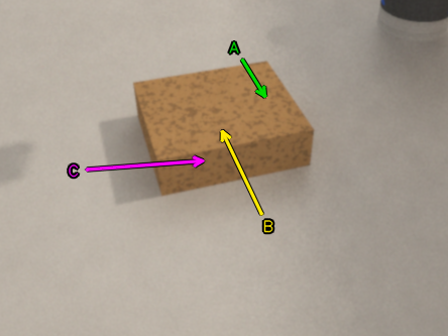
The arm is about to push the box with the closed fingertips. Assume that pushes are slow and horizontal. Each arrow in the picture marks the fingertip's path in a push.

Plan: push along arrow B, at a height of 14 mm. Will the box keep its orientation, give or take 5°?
Yes.

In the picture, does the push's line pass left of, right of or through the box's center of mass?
Through it

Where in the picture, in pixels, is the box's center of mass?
(218, 122)

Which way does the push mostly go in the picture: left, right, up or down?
up
